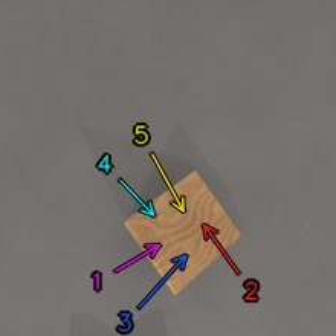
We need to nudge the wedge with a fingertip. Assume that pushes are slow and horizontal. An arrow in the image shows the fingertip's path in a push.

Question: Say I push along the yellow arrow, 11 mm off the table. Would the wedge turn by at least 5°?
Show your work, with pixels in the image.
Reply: The push goes from [152, 153] to [183, 211].
In the image, it goes mostly down.
The center of mass is at [174, 235].
The push's line passes right of the center of mass.
Pushing down, right of the center of mass, turns it clockwise.
Answer: Yes.
